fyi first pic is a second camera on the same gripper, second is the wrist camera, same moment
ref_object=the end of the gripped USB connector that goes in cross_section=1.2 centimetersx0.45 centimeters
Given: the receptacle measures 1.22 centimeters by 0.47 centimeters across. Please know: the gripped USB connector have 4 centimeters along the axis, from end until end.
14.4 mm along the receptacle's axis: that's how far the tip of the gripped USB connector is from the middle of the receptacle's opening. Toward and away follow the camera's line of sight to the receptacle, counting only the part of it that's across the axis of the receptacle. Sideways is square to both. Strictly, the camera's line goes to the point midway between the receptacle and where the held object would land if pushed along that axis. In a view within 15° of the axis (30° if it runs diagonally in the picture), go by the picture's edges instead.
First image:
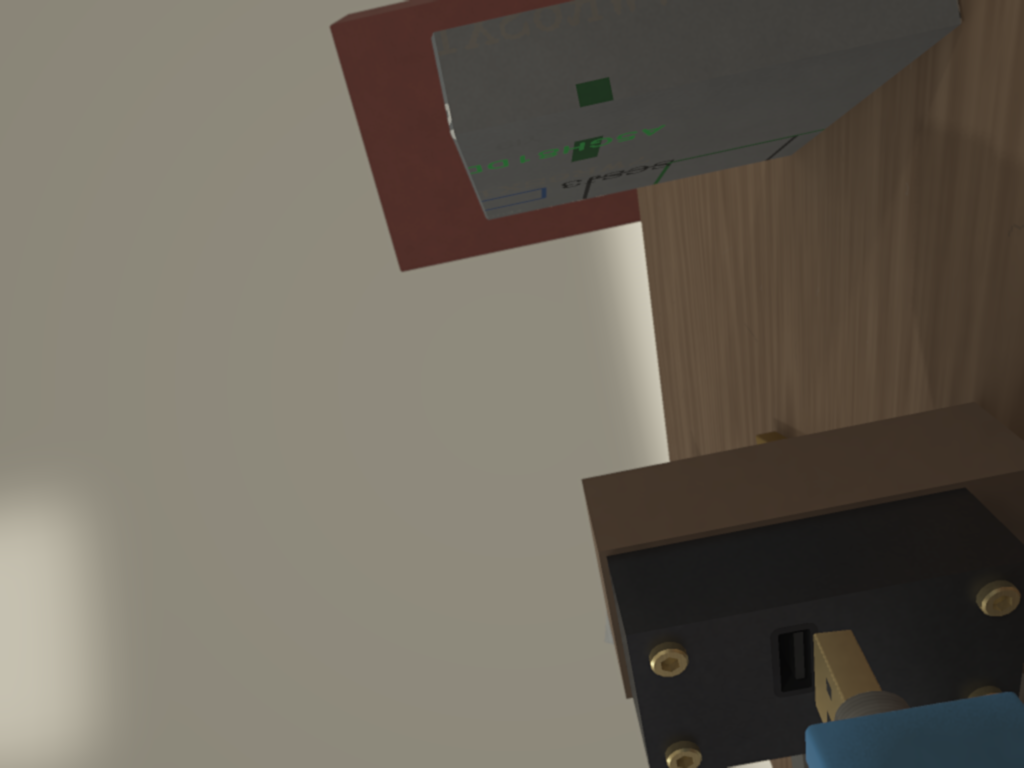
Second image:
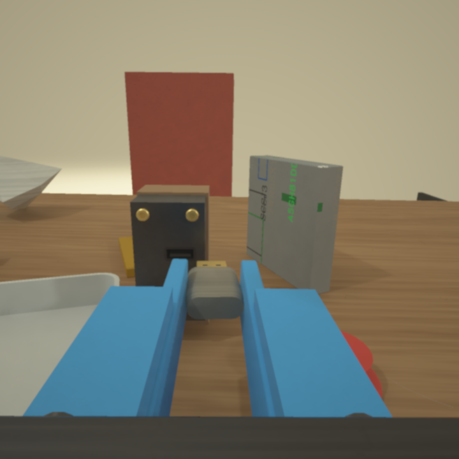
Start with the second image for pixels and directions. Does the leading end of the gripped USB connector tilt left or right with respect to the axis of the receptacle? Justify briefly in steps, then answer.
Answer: Leading end at x=211, y=266
30 mm back along its center line: x=214, y=295
If it were straight, that would be at x=209, y=302
The difference has a component of 3.3 px right
At about 3.03 px/mm, that's 3.3 / 3.03 = 1.1 mm
Its tail end leans asin(1.1 / 30) = 2° that way, so its leading end points left
Final answer: left
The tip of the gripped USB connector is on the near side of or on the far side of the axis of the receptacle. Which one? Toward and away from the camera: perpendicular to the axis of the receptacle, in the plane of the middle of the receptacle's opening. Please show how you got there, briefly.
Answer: The second image: leading end at x=211, y=266, receptacle at x=180, y=254
The first image: leading end at x=832, y=667, receptacle at x=795, y=661
Let g be the gap along the axis, d the offset away from the second image's camera, and s the offset to the right in the second image
s ≈ 14.2 mm
In the second image it looks 1.2 mm out along the axis: 0.37 g + 0.92 d - 0.11 s = 1.2
In the first image it looks 2.2 mm out along the axis: 0.77 g + 0.28 d - 0.57 s = 2.2
Solving: g = 14.4 mm, d = -2.8 mm
Final answer: near side
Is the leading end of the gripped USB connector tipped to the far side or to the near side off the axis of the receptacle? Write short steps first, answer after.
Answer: Leading end at x=211, y=266
30 mm back along its center line: x=214, y=295
If it were straight, that would be at x=209, y=302
The difference has a component of 7.4 px to the near side
At about 2.74 px/mm, that's 7.4 / 2.74 = 2.7 mm
Its tail end leans asin(2.7 / 30) = 5° that way, so its leading end points to the far side
Final answer: far side
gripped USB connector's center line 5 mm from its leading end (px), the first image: x=847, y=699
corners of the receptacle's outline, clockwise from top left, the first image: x=777, y=634, x=810, y=628, x=812, y=686, x=781, y=692
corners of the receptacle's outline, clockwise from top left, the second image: x=166, y=249, x=193, y=249, x=193, y=258, x=166, y=258
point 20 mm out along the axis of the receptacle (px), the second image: x=174, y=272
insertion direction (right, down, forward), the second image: [-0.03, -0.28, 0.96]
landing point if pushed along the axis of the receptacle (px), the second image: x=211, y=253
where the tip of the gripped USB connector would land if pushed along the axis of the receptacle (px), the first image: x=789, y=588
